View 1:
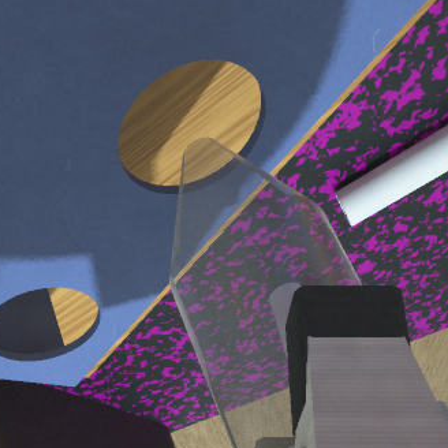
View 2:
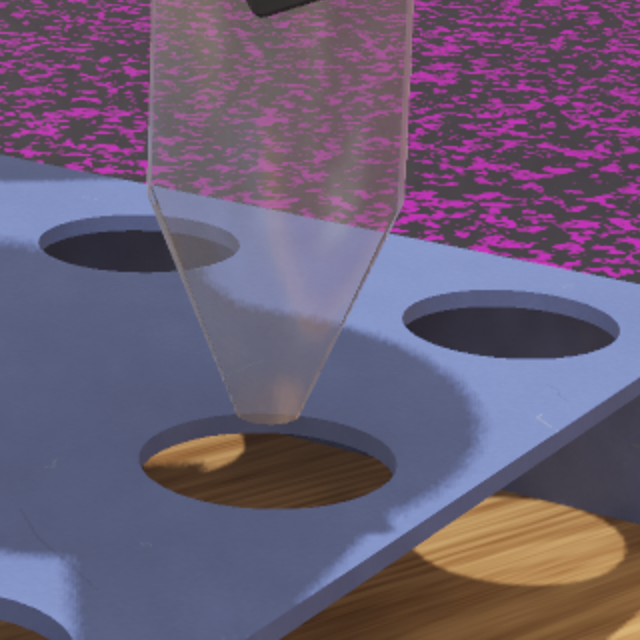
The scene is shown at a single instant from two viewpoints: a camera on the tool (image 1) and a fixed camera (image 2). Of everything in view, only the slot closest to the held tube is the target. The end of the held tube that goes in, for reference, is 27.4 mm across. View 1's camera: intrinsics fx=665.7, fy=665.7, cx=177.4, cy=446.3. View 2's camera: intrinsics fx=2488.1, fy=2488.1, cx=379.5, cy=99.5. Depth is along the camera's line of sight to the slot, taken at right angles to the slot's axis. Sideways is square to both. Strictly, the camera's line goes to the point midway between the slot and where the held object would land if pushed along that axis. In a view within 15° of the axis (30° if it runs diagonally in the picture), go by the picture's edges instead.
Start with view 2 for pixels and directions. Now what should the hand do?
It's lined up and straight, so guide it straight in.
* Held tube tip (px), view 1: (200, 153)
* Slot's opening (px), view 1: (192, 133)
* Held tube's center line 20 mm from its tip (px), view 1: (238, 237)
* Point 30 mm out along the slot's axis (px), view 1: (249, 259)
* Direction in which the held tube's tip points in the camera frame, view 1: [-0.31, -0.87, 0.38]
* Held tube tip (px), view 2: (267, 413)
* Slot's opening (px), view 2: (268, 459)
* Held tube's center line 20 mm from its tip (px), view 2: (274, 236)
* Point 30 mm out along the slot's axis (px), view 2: (277, 194)
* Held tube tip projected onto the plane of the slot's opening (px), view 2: (266, 458)
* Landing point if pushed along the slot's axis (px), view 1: (191, 133)
